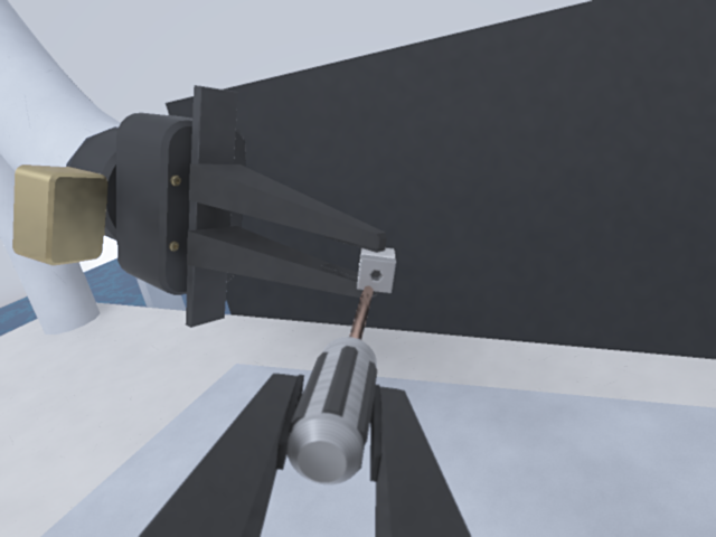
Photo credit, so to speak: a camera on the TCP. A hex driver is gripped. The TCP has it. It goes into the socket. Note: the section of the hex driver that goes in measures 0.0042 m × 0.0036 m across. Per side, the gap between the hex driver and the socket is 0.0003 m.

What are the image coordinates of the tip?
(368, 290)
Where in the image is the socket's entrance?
(376, 276)
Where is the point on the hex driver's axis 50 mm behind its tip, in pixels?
(353, 344)
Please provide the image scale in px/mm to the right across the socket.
2.5
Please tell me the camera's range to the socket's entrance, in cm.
19.8 cm
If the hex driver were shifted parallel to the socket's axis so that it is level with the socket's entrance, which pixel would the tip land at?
(368, 289)
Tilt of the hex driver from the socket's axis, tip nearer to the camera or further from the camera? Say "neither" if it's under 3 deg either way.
neither
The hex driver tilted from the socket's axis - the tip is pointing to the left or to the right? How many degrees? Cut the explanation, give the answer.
Right, 4.6 deg
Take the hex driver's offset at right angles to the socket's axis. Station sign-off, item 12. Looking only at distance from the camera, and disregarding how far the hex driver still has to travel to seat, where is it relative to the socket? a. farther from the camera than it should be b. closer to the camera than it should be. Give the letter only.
a
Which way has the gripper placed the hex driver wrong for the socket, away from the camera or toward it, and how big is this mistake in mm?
Away from the camera, 5.6 mm.
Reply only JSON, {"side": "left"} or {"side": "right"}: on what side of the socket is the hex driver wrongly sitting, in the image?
{"side": "left"}
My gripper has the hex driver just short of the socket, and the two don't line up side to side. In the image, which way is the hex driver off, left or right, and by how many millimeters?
Left, 3.2 mm
